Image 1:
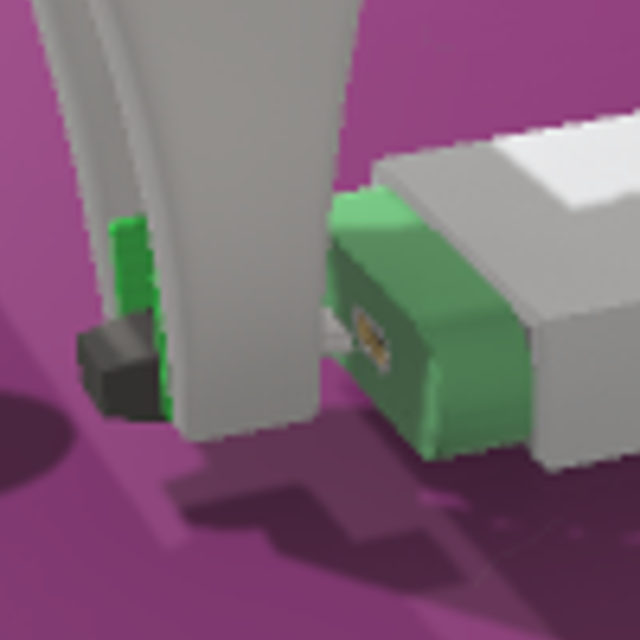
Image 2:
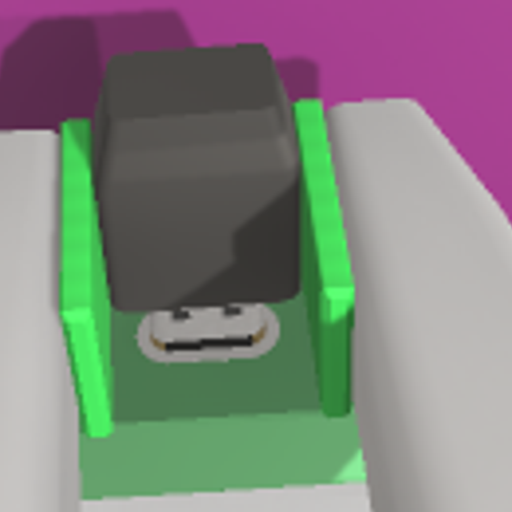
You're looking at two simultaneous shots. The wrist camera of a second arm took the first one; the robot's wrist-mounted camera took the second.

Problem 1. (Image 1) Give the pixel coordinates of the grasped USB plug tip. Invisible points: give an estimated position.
(341, 330)

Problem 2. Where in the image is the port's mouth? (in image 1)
(371, 339)

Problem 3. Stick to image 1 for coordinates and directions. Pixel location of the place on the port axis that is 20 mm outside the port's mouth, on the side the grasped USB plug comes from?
(179, 376)

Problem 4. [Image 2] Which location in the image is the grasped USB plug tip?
(207, 326)

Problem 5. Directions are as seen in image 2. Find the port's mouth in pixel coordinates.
(208, 332)

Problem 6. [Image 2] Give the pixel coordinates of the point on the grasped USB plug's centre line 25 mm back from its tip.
(190, 87)

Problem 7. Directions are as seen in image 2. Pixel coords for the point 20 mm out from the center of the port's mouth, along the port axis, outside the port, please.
(192, 155)

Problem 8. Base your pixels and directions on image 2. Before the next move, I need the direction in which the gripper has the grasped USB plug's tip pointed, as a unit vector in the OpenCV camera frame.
[0.05, 0.77, 0.64]

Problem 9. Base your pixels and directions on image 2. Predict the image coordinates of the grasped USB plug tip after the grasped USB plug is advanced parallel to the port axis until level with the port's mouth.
(209, 350)

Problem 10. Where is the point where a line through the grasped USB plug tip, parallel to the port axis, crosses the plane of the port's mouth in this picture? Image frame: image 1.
(370, 324)

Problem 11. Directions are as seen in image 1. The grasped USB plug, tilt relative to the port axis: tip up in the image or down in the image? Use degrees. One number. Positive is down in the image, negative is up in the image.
0.3

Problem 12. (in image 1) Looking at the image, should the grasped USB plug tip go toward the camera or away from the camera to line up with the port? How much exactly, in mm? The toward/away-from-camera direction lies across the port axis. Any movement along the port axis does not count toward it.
Away, 0.7 mm

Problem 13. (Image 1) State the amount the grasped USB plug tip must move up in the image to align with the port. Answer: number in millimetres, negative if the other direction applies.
-1.5

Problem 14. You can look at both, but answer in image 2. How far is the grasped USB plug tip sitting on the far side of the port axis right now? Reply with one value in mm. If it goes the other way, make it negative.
-1.6

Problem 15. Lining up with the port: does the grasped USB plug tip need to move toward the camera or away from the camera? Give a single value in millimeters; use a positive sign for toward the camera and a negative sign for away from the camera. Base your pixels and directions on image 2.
-1.6
